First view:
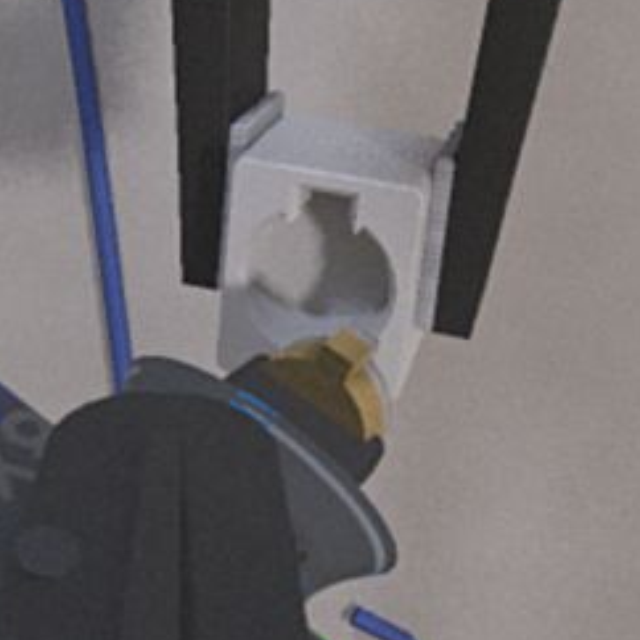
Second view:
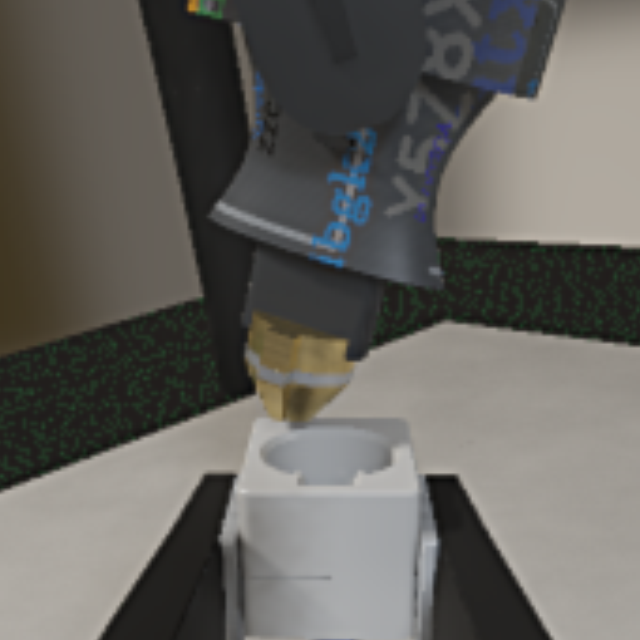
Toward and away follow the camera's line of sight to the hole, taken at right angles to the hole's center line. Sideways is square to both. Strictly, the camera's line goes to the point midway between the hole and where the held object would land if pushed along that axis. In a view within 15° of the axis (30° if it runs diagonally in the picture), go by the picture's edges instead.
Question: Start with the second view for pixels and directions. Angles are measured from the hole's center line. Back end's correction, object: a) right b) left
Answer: b
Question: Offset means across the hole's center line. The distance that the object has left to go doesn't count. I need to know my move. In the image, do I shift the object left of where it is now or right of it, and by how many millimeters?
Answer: Right of it, 6.5 mm
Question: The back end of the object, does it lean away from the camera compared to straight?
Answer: No
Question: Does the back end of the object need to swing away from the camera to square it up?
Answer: Yes
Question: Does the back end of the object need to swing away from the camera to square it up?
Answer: Yes
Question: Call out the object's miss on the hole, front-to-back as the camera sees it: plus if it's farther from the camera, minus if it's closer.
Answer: +11.6 mm
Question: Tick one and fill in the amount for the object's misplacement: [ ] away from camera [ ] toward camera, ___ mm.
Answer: Away from camera, 11.6 mm
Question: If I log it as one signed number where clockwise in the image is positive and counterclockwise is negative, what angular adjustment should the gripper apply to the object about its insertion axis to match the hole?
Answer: -20°
